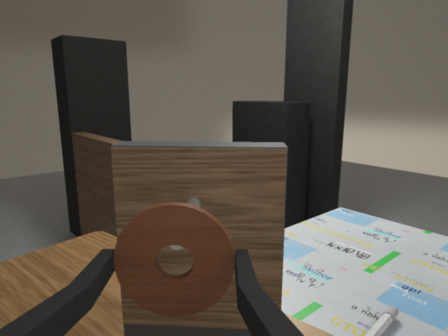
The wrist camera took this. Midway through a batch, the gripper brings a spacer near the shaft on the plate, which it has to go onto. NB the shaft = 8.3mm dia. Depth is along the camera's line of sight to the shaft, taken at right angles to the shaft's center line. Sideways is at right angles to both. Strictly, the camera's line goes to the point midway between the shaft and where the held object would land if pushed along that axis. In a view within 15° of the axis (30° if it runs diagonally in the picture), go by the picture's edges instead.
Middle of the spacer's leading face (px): (175, 258)
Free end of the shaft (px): (176, 240)
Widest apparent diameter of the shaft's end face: 20 px
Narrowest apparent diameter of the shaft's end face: 18 px
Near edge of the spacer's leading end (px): (198, 206)
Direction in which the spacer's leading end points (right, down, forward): [0.00, -0.21, 0.98]
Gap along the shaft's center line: 2 mm
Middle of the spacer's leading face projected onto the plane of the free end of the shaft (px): (176, 256)
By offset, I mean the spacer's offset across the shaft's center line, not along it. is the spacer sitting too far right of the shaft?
yes
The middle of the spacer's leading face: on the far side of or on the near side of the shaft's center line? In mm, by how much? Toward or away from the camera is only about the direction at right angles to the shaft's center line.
Far side, 7 mm
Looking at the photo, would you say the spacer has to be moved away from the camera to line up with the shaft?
No
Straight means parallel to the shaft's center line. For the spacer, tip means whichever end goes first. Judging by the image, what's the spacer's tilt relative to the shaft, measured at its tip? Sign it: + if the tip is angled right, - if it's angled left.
-3°
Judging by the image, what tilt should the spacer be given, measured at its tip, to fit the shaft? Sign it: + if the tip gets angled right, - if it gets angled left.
3°
